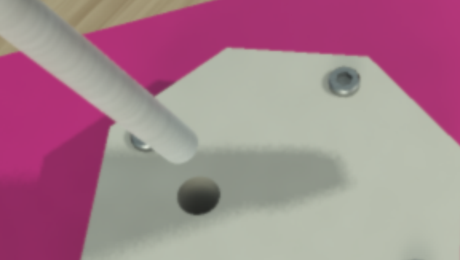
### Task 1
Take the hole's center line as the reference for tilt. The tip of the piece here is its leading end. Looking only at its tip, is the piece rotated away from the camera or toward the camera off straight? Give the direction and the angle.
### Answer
Away from the camera, 7°

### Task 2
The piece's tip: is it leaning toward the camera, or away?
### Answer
away

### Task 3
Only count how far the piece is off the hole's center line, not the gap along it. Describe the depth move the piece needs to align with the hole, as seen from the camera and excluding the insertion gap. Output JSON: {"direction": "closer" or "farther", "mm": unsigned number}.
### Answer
{"direction": "closer", "mm": 1}

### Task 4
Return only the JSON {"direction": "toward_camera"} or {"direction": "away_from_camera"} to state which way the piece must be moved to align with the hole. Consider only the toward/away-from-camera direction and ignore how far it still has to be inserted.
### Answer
{"direction": "toward_camera"}

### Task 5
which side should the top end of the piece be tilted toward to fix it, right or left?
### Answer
right

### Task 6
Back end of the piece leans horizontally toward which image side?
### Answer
Left

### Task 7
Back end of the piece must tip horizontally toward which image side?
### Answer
Right
